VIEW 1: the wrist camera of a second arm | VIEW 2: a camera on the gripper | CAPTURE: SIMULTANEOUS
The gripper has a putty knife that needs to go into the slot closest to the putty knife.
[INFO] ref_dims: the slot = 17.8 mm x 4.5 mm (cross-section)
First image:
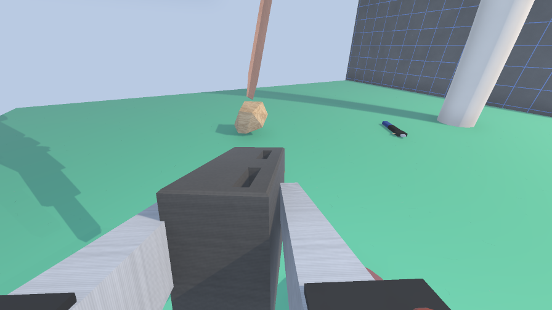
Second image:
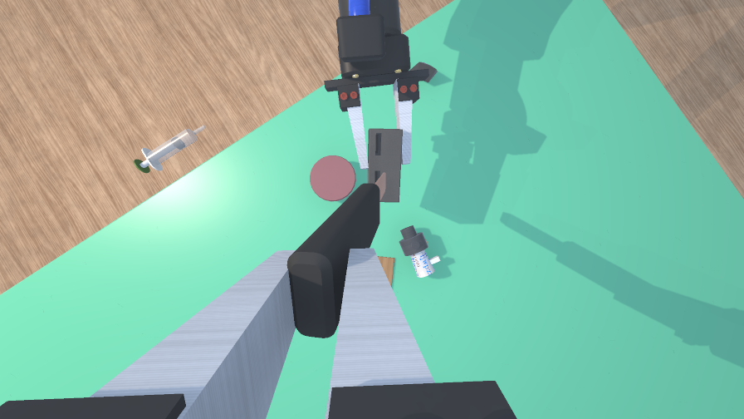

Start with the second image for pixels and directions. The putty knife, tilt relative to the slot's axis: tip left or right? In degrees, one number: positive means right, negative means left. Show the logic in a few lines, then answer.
Tip at [385, 180]
50 mm back along its center line: [375, 196]
If it were straight, that would be at [392, 192]
The difference has a component of 17.3 px left
At about 1.71 px/mm, that's 17.3 / 1.71 = 10.1 mm
Its rear end leans asin(10.1 / 50) = 12° that way, so its tip points right
Answer: 12
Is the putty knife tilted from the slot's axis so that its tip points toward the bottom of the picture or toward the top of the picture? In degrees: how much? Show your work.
Tip at [385, 180]
50 mm back along its center line: [375, 196]
If it were straight, that would be at [392, 192]
The difference has a component of 4.2 px toward the bottom of the picture
At about 1.69 px/mm, that's 4.2 / 1.69 = 2.5 mm
Its rear end leans asin(2.5 / 50) = 3° that way, so its tip points toward the top of the picture
Answer: up, 3°
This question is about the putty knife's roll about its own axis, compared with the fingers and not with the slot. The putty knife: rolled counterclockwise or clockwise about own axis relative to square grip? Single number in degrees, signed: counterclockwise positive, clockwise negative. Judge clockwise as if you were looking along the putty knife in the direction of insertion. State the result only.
0
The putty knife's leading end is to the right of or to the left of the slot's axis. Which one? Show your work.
Tip at [385, 180], slot at [377, 181]
Gap along the axis ≈ 23.4 mm
Pushed straight in, it lands at [383, 176]
Its miss has a component of 5.8 px right
Scale that way ≈ 1.18 px/mm
Offset = 5.8 / 1.18 = 4.9 mm
Answer: right
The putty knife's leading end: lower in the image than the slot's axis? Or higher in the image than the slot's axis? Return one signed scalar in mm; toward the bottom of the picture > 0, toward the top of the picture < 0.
-4.2
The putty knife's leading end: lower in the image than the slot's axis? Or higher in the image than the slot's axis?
higher
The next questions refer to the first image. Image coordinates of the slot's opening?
[264, 154]
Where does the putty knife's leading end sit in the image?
[249, 98]
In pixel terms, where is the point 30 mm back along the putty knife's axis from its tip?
[264, 15]
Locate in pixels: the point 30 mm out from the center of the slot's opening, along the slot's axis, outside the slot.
[263, 81]
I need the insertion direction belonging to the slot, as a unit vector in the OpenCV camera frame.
[0.01, 0.98, 0.21]
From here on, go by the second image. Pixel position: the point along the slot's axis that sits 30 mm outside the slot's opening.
[379, 187]
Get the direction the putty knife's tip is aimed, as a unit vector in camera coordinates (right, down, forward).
[0.17, -0.29, 0.94]
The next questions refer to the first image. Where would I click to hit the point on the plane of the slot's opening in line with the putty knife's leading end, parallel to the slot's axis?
[251, 156]
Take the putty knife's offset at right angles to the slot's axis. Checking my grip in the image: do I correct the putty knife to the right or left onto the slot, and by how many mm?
Right, 5.5 mm
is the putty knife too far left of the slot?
yes
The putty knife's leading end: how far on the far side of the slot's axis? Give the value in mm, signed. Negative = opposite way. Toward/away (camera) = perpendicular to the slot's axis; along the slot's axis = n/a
-3.4
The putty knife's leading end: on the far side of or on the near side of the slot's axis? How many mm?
near side, 3.4 mm
